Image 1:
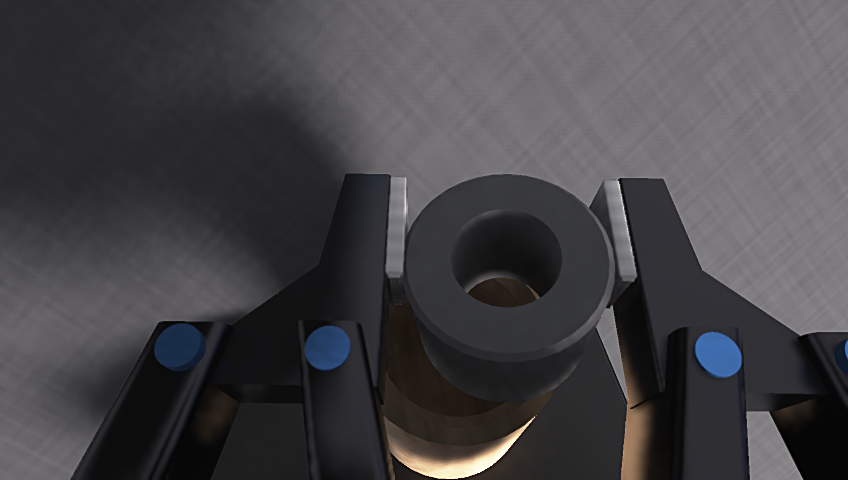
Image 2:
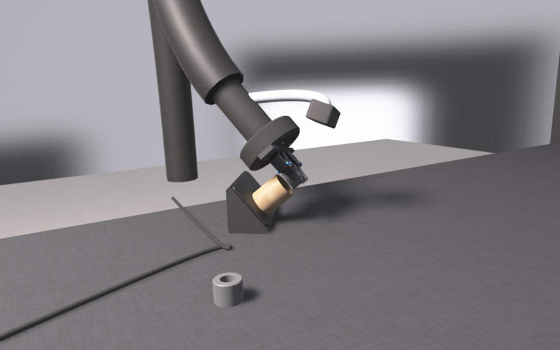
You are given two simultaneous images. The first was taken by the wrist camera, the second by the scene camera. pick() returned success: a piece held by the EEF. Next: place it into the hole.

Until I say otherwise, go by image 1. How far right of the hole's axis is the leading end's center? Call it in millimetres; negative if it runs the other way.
6
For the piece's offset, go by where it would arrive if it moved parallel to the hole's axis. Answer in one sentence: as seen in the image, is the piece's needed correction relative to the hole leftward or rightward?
Its needed correction is leftward.
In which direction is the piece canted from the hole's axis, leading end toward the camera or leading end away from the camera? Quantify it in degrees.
Away, 2°
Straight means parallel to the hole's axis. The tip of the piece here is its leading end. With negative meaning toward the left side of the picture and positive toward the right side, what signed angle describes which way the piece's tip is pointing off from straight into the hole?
+6°
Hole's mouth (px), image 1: [457, 332]
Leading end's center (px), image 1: [502, 316]
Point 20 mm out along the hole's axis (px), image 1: [466, 275]
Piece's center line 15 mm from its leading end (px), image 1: [504, 270]
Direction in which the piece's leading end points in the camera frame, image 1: [0.10, 0.50, 0.86]
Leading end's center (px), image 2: [288, 181]
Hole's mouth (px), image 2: [285, 184]
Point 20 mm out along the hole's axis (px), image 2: [297, 174]
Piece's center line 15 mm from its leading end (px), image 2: [297, 173]
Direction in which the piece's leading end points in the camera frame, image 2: [-0.77, 0.63, 0.11]
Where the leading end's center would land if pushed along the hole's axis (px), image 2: [283, 184]
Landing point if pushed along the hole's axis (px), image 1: [496, 333]
